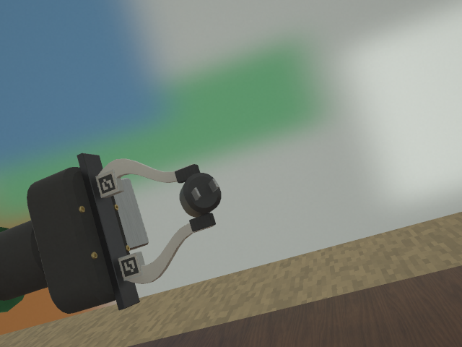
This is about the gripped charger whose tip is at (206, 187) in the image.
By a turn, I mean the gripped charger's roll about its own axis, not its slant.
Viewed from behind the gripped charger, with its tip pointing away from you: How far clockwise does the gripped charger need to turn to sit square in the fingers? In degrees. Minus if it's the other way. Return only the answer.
-11

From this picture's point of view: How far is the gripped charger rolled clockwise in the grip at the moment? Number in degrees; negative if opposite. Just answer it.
-11

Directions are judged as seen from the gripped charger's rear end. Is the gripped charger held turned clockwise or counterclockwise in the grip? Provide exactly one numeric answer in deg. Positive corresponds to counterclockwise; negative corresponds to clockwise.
-11
